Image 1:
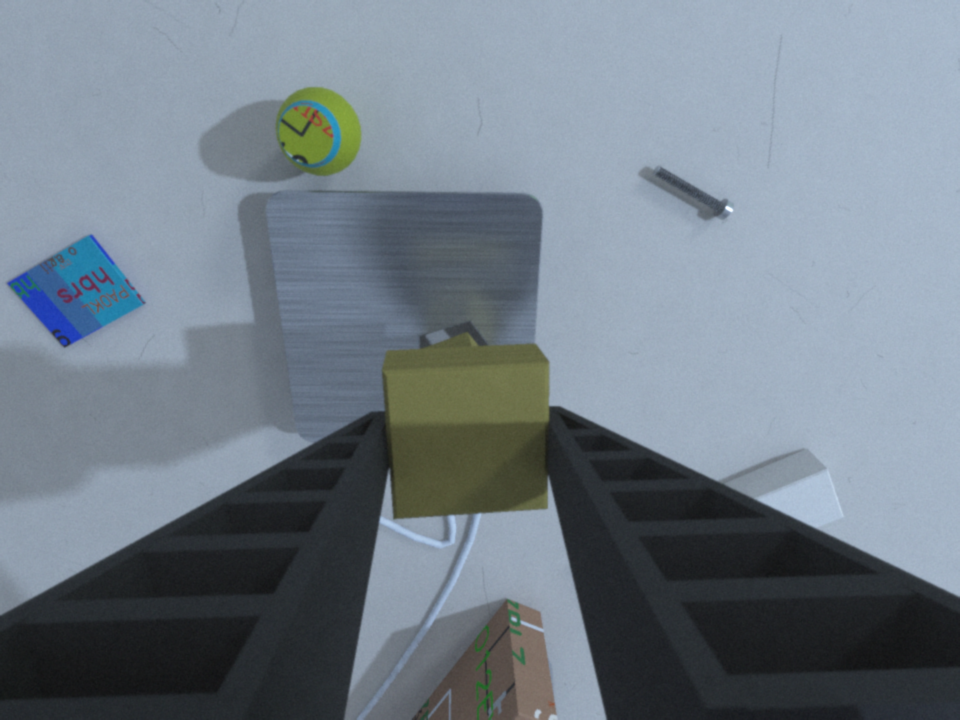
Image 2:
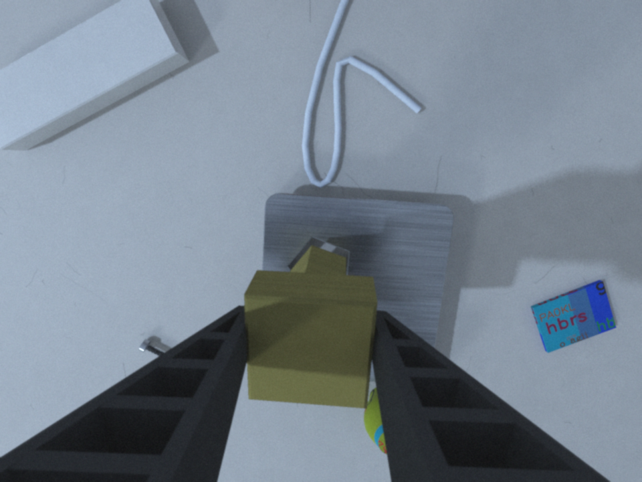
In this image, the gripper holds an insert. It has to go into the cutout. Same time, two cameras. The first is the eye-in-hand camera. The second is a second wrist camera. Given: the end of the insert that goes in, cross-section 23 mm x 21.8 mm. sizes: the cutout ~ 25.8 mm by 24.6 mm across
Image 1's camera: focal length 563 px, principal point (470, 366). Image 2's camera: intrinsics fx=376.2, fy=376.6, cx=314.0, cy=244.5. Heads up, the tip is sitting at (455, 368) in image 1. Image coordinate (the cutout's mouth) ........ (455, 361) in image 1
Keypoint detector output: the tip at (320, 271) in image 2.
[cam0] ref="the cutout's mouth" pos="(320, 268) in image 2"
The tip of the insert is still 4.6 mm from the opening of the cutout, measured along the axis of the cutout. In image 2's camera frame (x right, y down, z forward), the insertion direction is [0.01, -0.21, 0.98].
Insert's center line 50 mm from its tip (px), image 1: (467, 436)
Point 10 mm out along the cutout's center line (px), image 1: (455, 375)
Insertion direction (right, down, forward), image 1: [-0.02, -0.42, 0.91]
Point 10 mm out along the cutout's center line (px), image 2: (320, 275)
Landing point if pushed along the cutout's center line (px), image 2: (320, 268)
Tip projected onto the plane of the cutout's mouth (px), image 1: (455, 362)
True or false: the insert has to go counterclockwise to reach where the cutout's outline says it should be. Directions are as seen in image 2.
False.
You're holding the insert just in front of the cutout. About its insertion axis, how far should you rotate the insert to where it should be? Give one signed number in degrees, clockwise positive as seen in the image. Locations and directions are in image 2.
+2°
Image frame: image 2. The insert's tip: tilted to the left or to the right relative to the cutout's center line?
Right
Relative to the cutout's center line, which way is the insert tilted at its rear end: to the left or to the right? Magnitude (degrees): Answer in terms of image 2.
Left, 4 deg
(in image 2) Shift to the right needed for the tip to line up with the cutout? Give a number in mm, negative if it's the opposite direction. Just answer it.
0.0
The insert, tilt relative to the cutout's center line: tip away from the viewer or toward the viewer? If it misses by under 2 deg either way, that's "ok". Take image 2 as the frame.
Toward
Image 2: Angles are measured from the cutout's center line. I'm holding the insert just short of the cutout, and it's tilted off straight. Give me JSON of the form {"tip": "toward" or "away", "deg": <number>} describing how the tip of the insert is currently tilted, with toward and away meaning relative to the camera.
{"tip": "toward", "deg": 8}
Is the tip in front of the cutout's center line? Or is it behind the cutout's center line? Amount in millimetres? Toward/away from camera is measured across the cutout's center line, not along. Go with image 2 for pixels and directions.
In front, 0.3 mm
